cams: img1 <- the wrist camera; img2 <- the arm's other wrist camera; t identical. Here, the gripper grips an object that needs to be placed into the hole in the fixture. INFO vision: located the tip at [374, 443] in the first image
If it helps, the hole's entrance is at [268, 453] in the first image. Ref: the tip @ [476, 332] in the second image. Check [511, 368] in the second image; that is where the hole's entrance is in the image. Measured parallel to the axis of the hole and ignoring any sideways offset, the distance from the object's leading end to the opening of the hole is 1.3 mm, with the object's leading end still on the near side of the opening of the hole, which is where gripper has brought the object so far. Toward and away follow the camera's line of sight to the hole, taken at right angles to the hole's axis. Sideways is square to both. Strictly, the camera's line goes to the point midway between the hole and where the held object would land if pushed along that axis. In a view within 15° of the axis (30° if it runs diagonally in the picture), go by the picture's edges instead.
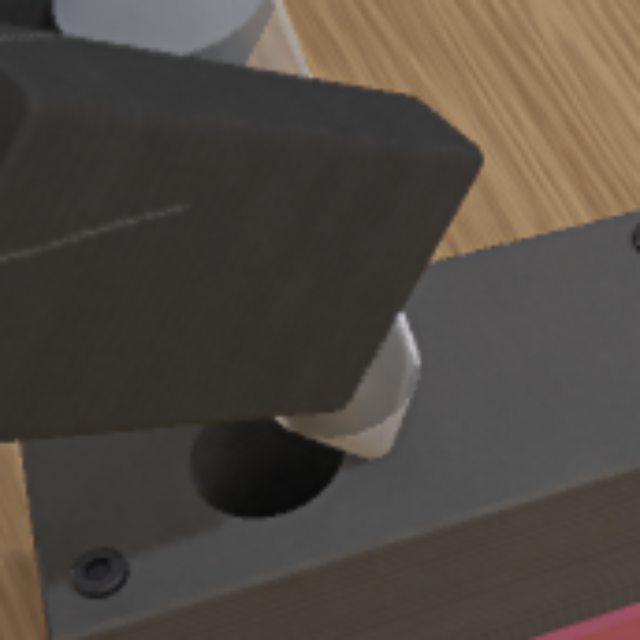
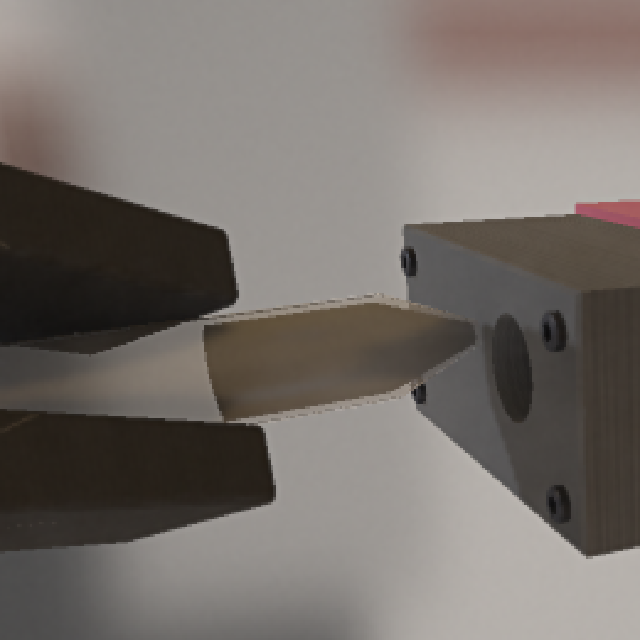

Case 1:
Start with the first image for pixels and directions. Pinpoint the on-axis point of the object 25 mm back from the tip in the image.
[308, 300]
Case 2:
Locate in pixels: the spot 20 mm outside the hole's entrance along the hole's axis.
[220, 344]
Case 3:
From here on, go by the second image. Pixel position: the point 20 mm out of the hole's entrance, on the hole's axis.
[363, 387]
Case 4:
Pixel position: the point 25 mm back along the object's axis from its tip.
[299, 360]
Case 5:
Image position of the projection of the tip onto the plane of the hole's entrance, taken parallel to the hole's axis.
[485, 331]
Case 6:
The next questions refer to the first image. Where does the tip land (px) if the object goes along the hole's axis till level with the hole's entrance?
[376, 449]
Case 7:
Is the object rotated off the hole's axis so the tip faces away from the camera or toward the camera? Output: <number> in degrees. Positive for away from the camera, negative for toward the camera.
-2
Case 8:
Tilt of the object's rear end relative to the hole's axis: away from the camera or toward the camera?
away
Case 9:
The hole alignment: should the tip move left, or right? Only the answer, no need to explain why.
left
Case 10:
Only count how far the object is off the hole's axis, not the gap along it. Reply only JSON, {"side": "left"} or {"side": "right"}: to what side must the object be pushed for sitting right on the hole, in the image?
{"side": "left"}
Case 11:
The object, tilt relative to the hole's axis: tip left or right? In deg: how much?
right, 3 deg
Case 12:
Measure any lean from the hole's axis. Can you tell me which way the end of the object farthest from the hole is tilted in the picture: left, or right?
Left
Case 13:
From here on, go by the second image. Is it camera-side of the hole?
No.
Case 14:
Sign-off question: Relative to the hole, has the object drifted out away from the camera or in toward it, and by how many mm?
Out away from the camera, 9 mm
